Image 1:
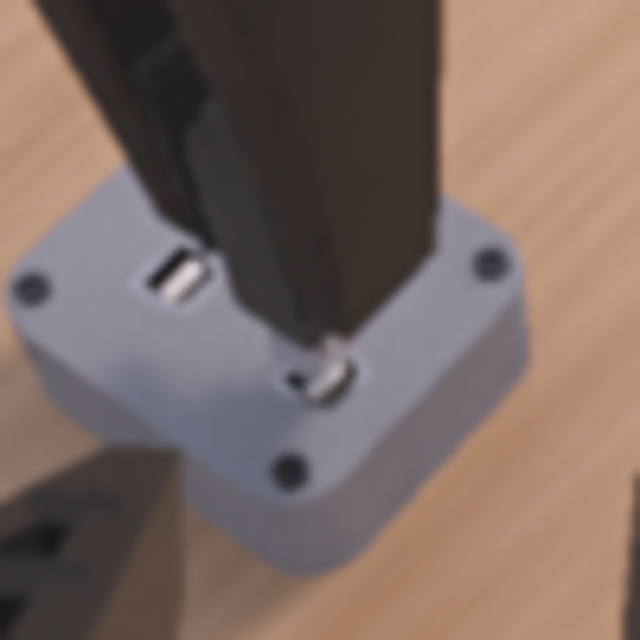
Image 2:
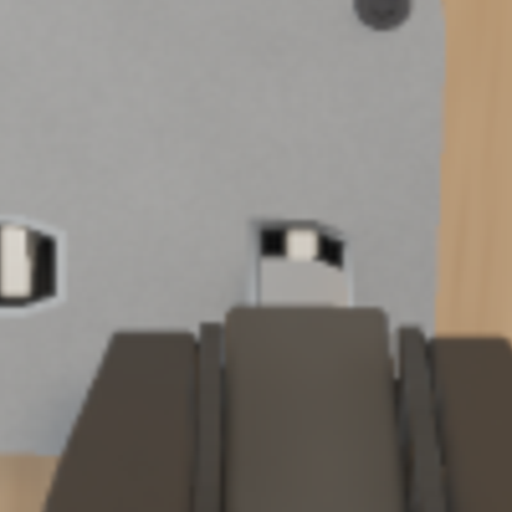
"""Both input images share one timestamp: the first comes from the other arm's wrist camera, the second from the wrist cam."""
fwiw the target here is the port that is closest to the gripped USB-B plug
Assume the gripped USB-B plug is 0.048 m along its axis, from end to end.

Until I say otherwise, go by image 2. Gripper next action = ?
It's lined up and straight, so guide it straight in.
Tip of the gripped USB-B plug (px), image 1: [317, 352]
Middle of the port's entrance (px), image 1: [324, 374]
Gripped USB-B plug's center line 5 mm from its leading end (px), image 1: [311, 330]
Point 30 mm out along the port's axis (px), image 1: [287, 235]
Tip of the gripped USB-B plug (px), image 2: [302, 299]
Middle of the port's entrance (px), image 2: [301, 270]
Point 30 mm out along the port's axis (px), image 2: [309, 449]
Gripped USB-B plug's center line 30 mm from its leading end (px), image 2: [311, 487]
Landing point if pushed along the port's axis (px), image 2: [301, 271]
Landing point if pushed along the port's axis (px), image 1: [323, 375]
